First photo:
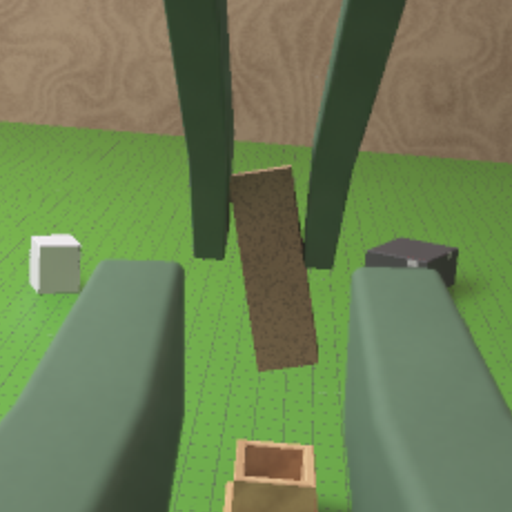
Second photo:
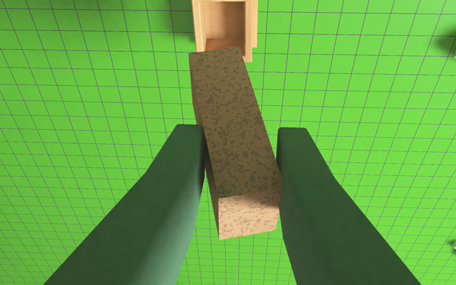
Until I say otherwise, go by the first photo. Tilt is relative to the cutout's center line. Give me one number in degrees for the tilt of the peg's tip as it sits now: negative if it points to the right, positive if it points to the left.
-13.5°

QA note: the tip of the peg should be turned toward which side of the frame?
Left

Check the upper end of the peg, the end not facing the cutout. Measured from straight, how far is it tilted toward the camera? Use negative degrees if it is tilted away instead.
-7.6°

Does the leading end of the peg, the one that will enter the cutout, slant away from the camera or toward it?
toward

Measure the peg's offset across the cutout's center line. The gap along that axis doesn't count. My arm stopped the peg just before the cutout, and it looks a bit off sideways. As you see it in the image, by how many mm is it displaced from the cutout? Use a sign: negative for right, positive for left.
-1 mm
